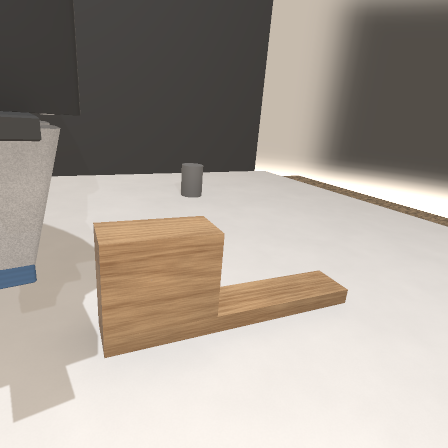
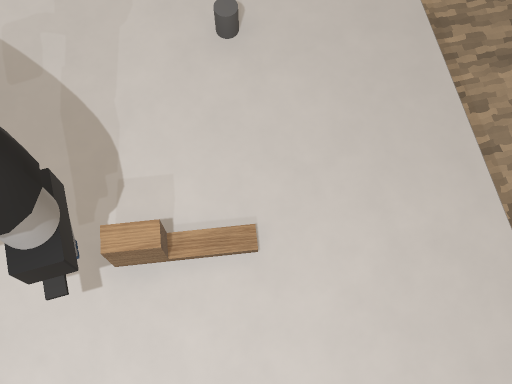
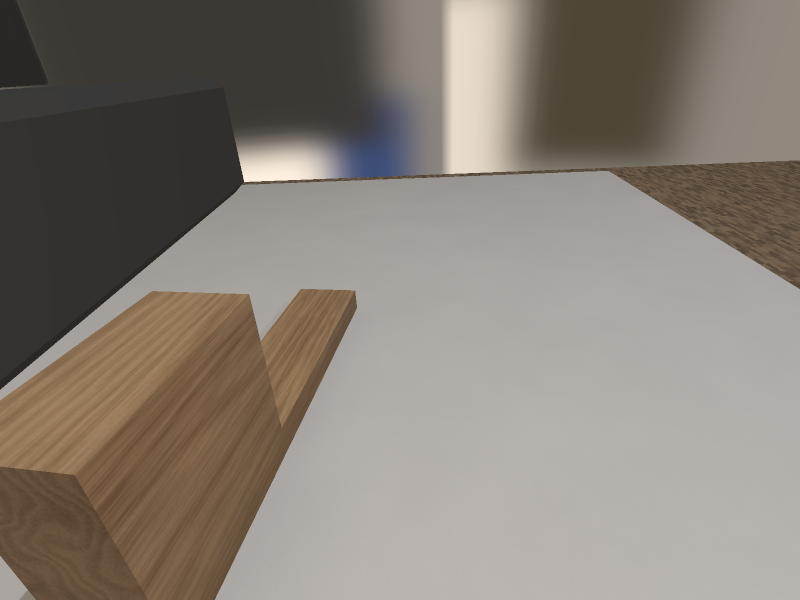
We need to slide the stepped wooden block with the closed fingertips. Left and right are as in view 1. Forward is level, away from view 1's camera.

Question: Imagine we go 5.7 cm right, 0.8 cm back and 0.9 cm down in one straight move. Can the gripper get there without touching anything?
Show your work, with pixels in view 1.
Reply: Path of the gripper's tip: (11, 276) to (135, 312)
Height above the table: 4.7 cm to 3.9 cm
After 3.1 cm, a finger hits the stepped wooden block at (99, 245).
Answer: No.
